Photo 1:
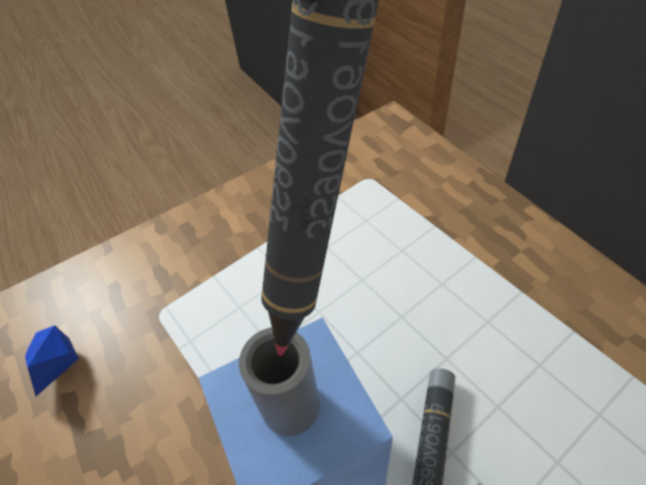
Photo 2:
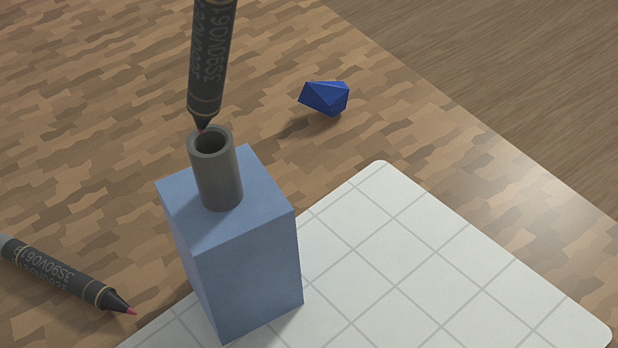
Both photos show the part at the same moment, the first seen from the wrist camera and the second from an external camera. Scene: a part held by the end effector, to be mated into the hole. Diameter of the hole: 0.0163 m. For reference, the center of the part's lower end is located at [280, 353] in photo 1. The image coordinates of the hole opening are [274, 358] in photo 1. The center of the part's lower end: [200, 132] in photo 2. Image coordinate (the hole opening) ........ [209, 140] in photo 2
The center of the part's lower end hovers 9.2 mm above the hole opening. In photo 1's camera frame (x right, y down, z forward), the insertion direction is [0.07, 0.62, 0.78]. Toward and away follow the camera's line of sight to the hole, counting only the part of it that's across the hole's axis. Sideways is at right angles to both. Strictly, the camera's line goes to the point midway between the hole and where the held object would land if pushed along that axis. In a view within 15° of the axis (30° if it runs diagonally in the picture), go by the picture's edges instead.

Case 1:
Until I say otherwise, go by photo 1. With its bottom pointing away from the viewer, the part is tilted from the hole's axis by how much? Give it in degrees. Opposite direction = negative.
-9
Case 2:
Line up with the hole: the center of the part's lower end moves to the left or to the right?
Left
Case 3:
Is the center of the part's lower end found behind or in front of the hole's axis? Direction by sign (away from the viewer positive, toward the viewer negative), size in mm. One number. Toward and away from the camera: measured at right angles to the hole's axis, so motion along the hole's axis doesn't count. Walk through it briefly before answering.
Photo 1: bottom at [280, 353], hole at [274, 358]
Photo 2: bottom at [200, 132], hole at [209, 140]
Let g be the gap along the axis, d the offset away from photo 1's camera, and s the offset to the right in photo 1
s ≈ 2.3 mm
In photo 1 it looks 0.9 mm out along the axis: 0.45 g + 0.9 d - 0.01 s = 0.9
In photo 2 it looks 4.7 mm out along the axis: 0.71 g + 0.09 d - 0.69 s = 4.7
Solving: g = 9.3 mm, d = -3.6 mm
Final answer: -3.6
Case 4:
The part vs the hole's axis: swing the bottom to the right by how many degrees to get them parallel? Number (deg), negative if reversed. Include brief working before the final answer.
Bottom at [280, 353]
50 mm back along its center line: [300, 223]
If it were straight, that would be at [250, 257]
The difference has a component of 60.8 px to the right
At about 4.21 px/mm, that's 60.8 / 4.21 = 14.4 mm
Its top leans asin(14.4 / 50) = 17° that way, so its bottom points to the left
Final answer: 17
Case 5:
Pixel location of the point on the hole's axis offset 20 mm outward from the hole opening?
[264, 329]
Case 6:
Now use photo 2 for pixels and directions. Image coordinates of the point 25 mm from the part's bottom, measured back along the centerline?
[203, 103]
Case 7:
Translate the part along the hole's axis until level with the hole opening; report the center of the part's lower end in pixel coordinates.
[203, 145]
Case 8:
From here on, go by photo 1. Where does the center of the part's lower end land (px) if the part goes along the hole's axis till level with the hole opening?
[284, 365]
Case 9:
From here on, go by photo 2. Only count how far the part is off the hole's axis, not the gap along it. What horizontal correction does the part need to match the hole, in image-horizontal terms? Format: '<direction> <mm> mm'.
right 3.3 mm
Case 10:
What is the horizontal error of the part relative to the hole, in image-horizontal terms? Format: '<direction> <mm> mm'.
left 3.3 mm
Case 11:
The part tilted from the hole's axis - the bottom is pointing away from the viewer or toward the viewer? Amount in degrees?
16° away
